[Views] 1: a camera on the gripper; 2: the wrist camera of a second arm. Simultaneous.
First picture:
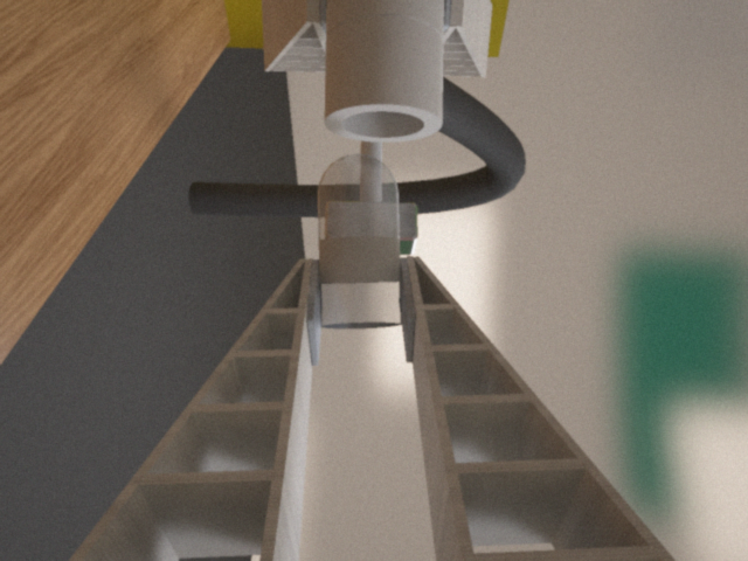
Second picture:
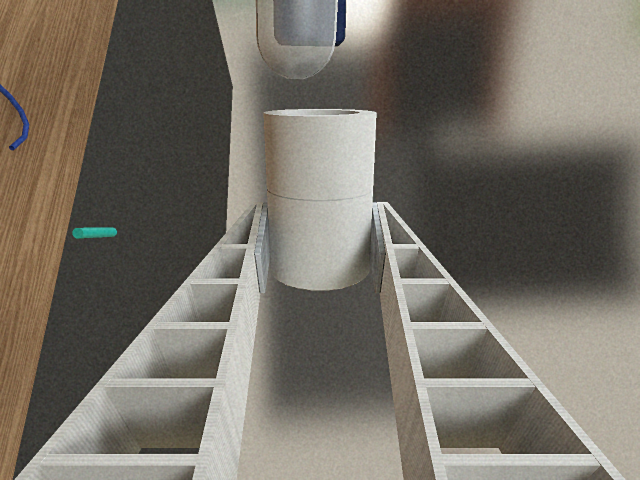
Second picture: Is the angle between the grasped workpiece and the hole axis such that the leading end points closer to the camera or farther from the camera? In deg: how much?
0°

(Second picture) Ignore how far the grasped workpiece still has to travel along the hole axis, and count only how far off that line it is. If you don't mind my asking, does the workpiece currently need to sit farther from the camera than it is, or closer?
closer

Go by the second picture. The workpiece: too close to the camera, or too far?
Too far
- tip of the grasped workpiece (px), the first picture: (357, 155)
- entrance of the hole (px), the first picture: (383, 125)
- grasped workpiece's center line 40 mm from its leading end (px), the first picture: (360, 297)
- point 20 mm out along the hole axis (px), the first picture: (381, 195)
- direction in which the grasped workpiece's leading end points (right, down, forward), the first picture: [-0.03, -1.00, 0.01]
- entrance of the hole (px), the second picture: (320, 112)
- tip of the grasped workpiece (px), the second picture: (295, 78)
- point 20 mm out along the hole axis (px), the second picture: (320, 38)
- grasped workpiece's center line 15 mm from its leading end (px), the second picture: (296, 22)
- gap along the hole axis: 9.3 mm
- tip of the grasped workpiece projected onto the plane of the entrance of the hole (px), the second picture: (295, 111)
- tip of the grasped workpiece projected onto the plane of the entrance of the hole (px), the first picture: (357, 122)
